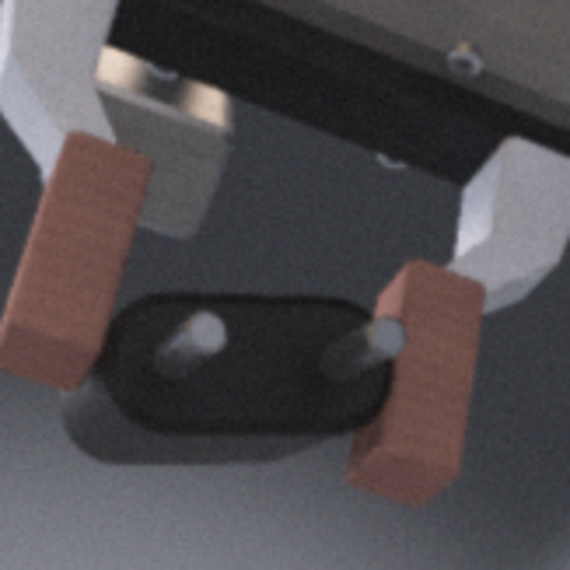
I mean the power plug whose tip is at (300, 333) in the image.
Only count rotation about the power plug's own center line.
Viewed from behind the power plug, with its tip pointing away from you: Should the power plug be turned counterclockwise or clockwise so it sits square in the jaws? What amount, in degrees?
18° counterclockwise
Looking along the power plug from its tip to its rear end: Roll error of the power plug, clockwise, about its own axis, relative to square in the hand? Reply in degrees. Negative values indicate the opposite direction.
-18
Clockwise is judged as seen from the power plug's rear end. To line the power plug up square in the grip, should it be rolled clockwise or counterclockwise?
Counterclockwise
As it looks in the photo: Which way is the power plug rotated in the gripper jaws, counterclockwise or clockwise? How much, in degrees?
18° counterclockwise
